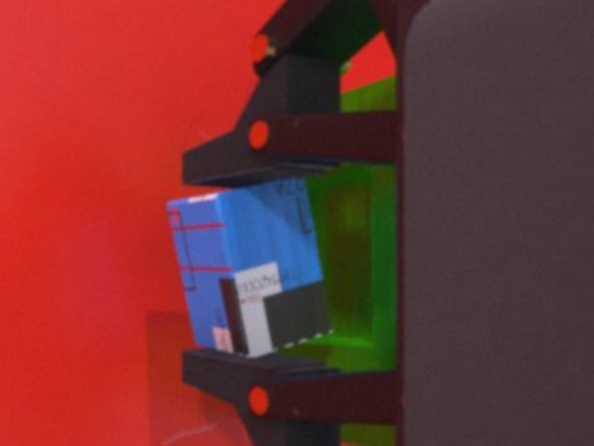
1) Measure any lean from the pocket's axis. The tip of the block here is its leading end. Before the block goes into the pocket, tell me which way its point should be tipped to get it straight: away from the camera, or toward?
Away
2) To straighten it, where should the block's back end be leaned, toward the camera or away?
It should be leaned toward the camera.
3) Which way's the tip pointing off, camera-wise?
Toward the camera.
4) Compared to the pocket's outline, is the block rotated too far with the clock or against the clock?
with
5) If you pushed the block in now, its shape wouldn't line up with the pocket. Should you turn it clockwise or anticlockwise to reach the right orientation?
Turn it anticlockwise.
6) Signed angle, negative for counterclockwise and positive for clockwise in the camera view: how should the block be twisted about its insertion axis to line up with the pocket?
-3°
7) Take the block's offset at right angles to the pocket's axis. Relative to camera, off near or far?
Near
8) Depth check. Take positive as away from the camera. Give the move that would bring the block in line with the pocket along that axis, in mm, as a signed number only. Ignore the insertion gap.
+2
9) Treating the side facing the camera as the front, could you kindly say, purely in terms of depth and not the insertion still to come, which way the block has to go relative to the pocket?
Toward the back
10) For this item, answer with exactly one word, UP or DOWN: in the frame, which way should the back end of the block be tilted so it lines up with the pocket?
UP
